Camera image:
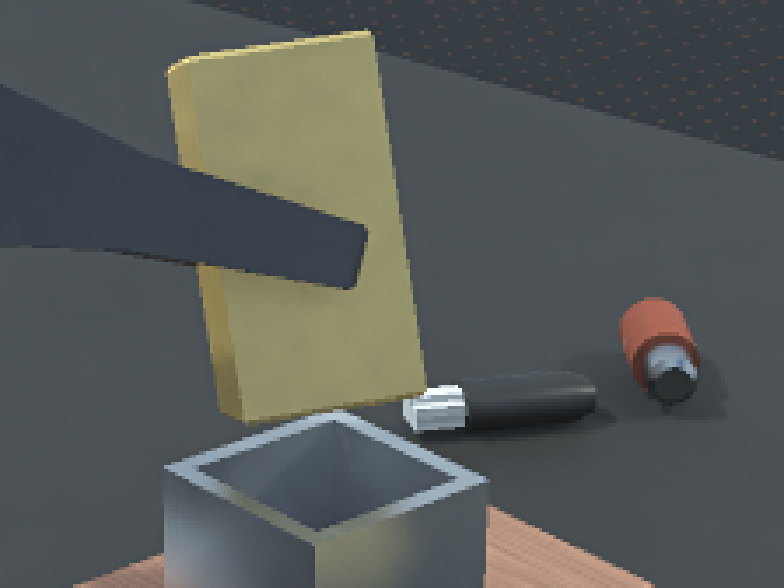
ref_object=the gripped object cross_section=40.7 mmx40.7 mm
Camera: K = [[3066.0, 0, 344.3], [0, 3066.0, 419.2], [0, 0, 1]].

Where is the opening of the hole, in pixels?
(325, 473)

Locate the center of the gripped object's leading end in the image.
(321, 407)

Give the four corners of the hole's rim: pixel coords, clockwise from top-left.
(193, 468), (334, 419), (458, 478), (316, 532)

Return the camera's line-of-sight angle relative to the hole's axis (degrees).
64.8

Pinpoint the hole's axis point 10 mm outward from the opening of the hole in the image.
(326, 433)

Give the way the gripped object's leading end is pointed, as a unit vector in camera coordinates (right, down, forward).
[0.15, 0.98, 0.08]

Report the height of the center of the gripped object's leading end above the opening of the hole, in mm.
15.9

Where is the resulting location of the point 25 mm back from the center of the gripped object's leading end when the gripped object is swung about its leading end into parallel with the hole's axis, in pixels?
(323, 303)

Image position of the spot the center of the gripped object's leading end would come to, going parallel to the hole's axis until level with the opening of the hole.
(321, 471)

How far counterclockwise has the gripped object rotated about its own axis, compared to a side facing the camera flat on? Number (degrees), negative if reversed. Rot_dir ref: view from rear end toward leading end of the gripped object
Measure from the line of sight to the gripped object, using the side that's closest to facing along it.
8.7

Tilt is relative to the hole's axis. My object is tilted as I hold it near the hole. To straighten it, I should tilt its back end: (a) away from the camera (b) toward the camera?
b

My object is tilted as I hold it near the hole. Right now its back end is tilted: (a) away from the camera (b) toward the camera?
a

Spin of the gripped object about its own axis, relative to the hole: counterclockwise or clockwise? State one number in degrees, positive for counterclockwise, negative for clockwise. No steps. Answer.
-30.5

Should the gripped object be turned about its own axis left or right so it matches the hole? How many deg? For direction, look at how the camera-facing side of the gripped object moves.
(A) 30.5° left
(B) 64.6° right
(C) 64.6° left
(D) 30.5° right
D

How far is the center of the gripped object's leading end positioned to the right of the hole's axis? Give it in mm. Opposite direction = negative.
-1.1

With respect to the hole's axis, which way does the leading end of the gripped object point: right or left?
right

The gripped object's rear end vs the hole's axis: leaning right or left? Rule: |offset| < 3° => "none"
left
